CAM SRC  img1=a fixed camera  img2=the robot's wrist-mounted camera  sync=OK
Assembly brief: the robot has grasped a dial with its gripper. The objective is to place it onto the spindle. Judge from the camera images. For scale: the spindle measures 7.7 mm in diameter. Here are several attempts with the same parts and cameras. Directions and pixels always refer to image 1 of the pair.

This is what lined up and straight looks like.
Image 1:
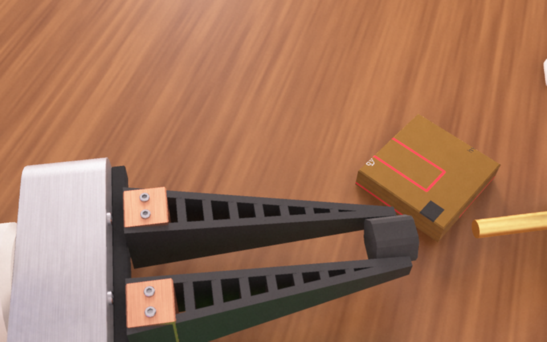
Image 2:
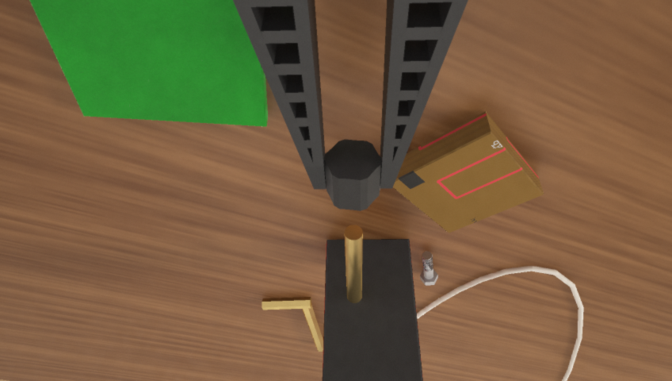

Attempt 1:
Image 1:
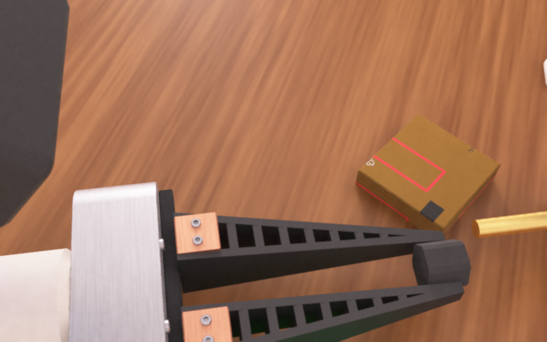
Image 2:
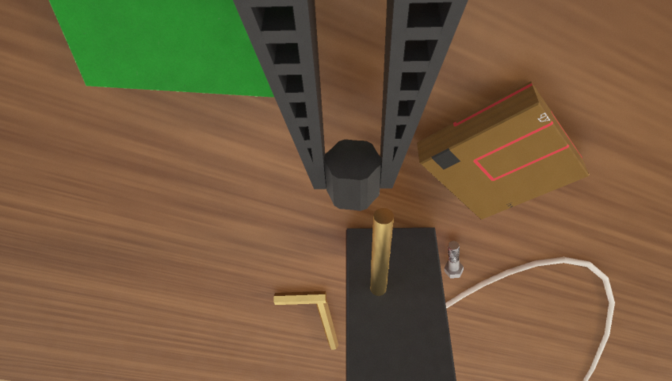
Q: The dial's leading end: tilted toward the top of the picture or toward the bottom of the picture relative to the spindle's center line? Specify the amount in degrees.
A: 0°
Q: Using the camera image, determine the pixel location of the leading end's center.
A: (461, 262)
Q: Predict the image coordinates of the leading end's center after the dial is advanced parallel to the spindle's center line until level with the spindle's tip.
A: (481, 259)

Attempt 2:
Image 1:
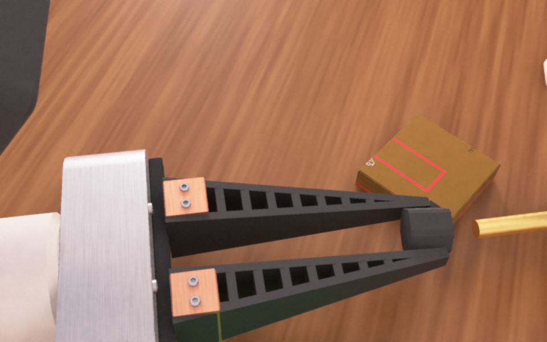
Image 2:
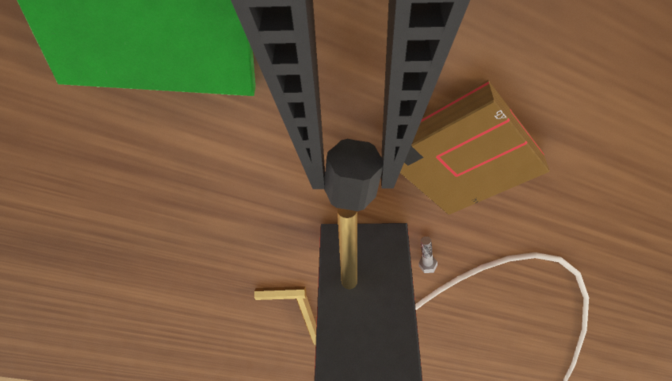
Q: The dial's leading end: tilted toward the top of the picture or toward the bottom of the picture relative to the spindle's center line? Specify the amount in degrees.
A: Down, 6°
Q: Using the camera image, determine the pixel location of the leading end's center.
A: (447, 230)
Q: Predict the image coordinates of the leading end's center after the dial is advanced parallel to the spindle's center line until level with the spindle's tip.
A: (474, 226)
